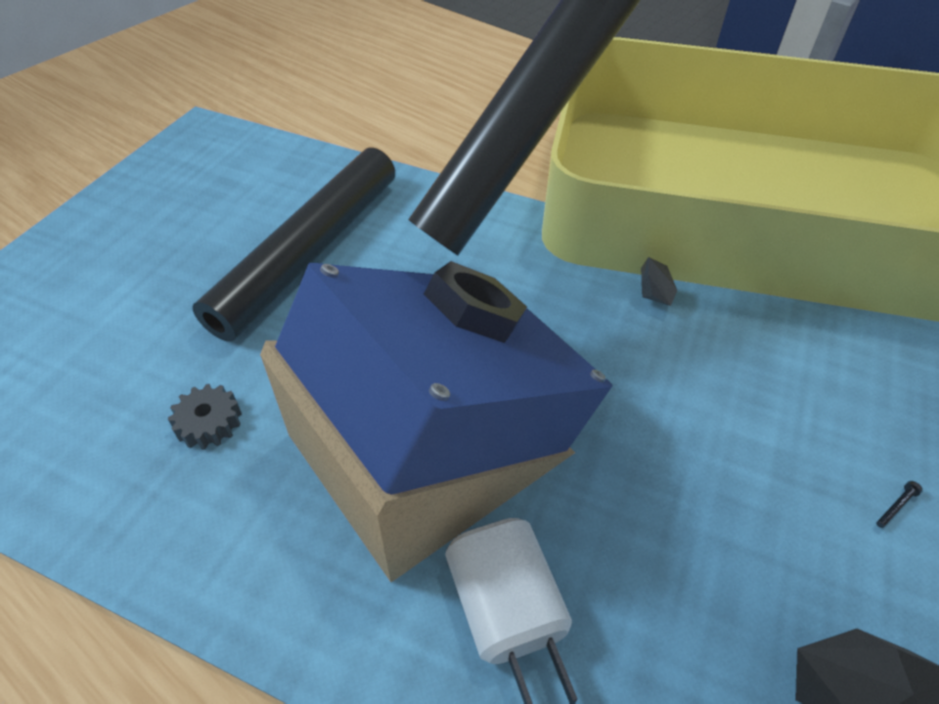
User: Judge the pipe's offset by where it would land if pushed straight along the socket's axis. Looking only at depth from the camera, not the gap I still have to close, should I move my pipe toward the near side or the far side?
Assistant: Toward the near side.
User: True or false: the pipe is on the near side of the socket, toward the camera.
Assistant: False
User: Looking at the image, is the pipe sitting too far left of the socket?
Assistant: Yes
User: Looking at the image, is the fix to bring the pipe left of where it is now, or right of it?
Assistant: The fix is to bring it right.
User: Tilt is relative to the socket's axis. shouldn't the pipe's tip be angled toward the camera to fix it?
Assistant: no
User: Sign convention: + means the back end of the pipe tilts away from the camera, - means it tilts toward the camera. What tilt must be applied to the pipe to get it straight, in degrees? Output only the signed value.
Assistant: -16.9
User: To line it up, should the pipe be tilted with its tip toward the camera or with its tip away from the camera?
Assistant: Tilt it 16.9° with its tip away from the camera.
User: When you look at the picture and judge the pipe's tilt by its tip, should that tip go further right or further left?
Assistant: The tip should go further right.
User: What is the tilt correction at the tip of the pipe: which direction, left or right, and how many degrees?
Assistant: Right, 7.9°
